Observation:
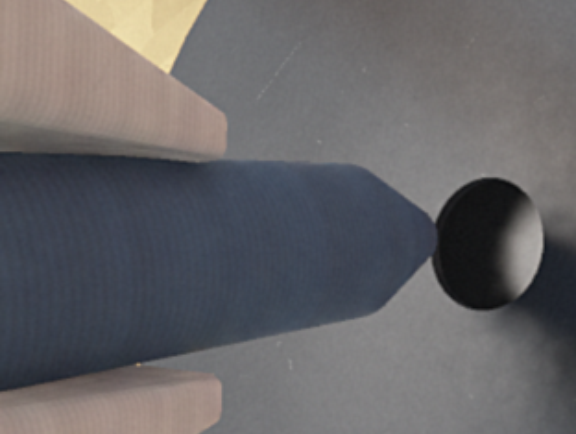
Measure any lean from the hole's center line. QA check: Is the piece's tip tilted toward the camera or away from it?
The tip is tilted 3° toward the camera.
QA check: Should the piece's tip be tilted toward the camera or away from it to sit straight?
The tip should be tilted 3° away from the camera.
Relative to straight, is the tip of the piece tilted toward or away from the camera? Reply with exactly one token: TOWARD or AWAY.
TOWARD
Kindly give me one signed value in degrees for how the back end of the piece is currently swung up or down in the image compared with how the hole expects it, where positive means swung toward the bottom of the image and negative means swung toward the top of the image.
+12°
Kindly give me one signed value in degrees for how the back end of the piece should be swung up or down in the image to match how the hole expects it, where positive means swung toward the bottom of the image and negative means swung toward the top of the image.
-12°
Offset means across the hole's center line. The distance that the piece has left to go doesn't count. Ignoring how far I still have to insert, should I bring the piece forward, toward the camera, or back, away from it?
I should bring it forward.
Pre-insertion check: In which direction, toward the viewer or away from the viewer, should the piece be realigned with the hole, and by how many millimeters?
Toward the viewer, 3.7 mm
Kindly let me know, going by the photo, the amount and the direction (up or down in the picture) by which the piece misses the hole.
Down, 0.7 mm
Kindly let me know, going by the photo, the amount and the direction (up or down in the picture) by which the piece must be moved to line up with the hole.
Up, 0.7 mm
